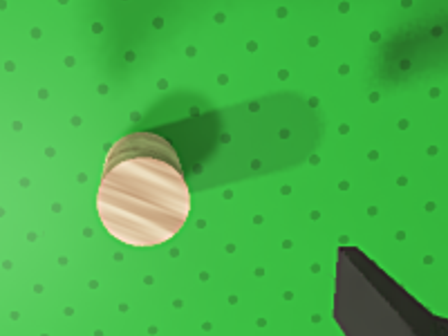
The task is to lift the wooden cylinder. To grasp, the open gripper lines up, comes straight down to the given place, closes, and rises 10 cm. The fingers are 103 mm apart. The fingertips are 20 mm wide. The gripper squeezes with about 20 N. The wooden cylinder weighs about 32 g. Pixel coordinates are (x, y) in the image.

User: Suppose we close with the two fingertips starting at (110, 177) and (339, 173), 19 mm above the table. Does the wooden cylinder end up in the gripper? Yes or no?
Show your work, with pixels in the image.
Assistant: Way in: a finger hits the wooden cylinder at (100, 185).
Answer: No
